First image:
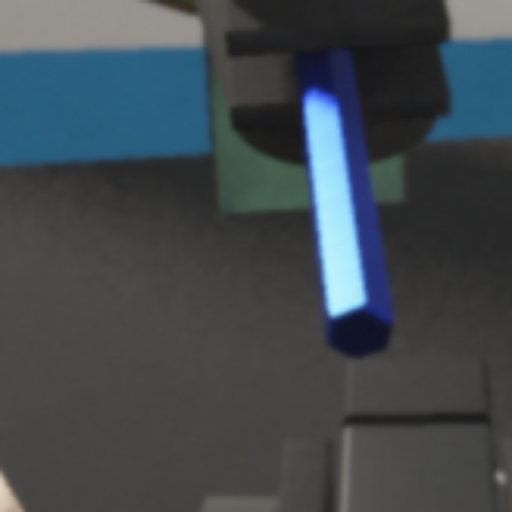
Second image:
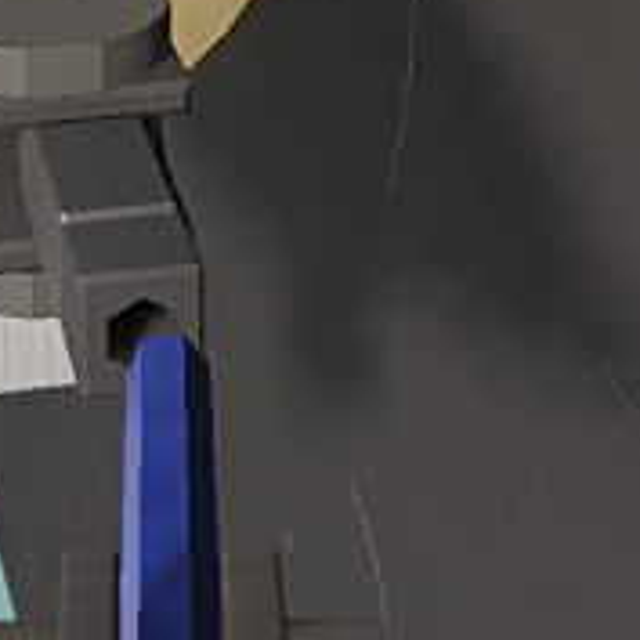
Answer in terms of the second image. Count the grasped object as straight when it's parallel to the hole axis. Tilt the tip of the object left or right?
Left

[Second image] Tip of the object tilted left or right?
Right

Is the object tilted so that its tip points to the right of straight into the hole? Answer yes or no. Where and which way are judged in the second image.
yes

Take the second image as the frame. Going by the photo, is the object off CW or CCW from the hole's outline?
It's off 22° CW.

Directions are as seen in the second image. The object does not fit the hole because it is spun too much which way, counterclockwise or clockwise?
clockwise

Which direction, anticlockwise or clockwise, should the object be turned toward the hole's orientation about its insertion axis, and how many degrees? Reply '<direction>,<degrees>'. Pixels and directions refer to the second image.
anticlockwise,22

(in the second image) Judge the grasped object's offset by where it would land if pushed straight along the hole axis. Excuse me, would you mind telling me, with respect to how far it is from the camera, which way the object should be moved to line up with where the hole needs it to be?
Farther from the camera

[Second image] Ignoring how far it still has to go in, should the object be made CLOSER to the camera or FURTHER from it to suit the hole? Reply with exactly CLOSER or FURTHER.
FURTHER

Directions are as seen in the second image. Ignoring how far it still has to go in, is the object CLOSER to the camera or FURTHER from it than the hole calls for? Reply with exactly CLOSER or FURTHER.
CLOSER

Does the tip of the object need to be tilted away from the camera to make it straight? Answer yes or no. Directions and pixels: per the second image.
no

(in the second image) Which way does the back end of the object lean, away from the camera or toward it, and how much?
Toward the camera, 9 degrees.

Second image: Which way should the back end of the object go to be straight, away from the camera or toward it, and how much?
Away from the camera, 9 degrees.
